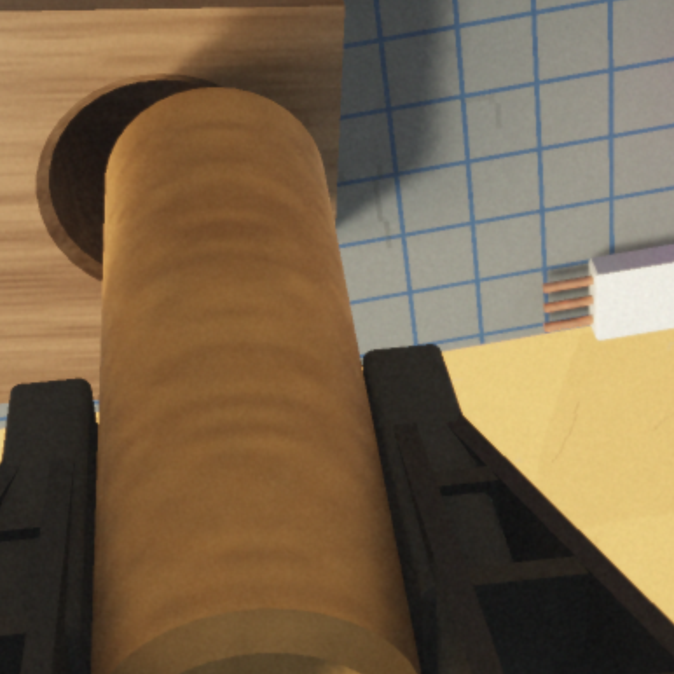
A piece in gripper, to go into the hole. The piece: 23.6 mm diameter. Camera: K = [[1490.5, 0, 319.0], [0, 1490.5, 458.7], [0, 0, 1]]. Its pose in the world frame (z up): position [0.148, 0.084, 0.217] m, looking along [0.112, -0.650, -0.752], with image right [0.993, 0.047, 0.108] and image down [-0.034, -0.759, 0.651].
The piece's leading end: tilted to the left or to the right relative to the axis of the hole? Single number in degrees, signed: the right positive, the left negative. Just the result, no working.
1

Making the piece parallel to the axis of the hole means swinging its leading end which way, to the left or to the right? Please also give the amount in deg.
1 degree left

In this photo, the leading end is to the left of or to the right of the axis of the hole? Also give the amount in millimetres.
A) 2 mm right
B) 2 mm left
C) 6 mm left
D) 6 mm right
D

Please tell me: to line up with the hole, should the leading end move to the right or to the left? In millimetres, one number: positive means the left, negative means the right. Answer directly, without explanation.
6

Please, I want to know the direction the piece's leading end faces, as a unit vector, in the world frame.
[0.01, -0.01, -1.00]

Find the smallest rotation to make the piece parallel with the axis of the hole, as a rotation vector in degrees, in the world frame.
[0, 1, 0]

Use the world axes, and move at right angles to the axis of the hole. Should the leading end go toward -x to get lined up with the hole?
yes

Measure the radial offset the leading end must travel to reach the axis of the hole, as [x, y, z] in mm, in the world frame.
[-5.4, -2.2, 0.0]

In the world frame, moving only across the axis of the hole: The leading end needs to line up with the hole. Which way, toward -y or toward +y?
-y

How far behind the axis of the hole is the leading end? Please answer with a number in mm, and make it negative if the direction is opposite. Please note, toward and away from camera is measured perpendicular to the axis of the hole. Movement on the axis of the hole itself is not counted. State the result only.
-2

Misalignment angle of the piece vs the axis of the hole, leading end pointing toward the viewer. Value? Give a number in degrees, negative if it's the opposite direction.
-1

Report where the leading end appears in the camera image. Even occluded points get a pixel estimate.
(215,179)

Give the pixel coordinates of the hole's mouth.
(164,191)

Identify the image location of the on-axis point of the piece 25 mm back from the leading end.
(225,310)

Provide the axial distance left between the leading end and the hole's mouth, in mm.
1

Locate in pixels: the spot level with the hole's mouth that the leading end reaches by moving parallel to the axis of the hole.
(214,172)

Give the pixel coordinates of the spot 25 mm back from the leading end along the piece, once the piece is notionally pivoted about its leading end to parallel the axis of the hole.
(229,312)

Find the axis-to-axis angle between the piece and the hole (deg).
1
